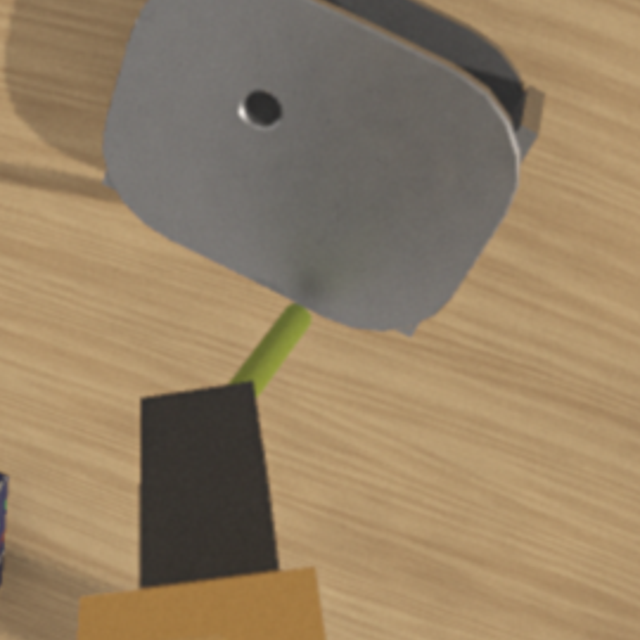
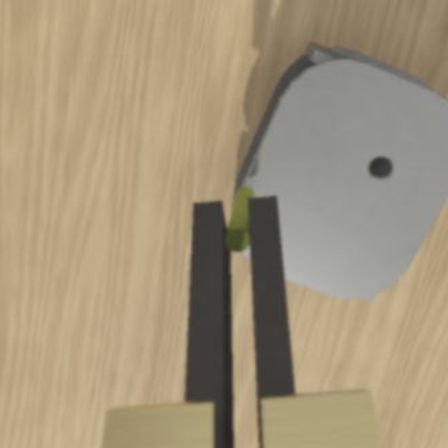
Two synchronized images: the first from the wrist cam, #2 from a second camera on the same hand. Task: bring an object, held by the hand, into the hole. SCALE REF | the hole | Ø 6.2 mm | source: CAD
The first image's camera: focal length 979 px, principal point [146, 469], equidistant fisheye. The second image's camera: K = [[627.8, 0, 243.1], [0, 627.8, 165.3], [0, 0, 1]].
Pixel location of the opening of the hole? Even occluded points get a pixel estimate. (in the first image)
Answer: [261, 110]

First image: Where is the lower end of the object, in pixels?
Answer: [298, 316]

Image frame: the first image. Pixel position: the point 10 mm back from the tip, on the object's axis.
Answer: [272, 350]

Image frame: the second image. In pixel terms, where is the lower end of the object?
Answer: [245, 195]

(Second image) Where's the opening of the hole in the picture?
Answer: [381, 168]

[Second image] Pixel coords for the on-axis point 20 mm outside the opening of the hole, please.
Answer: [397, 196]

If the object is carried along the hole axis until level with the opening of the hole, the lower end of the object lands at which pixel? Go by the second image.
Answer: [245, 190]

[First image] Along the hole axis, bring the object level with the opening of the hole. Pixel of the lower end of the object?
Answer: [304, 303]

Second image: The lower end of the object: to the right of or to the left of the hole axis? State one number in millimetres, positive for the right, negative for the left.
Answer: -36.6

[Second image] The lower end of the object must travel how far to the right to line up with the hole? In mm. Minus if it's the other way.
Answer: 36.6

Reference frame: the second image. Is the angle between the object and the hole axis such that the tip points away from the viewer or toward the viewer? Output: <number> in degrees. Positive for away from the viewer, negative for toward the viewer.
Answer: 9

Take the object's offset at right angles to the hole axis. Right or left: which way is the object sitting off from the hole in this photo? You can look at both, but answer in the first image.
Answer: right
